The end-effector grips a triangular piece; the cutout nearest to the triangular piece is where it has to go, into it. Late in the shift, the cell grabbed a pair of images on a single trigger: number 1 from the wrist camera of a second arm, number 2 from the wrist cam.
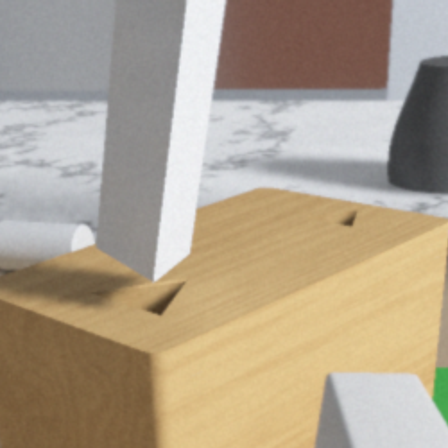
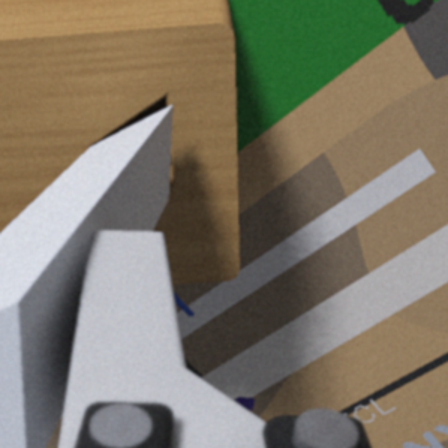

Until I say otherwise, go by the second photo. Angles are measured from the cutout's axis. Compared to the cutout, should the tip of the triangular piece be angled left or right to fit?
Left.

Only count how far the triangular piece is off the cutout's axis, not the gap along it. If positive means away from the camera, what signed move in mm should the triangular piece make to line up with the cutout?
+1.5 mm

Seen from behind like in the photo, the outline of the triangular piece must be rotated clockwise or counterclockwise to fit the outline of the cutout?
counterclockwise

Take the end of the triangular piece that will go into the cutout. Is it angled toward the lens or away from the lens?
Away from the lens
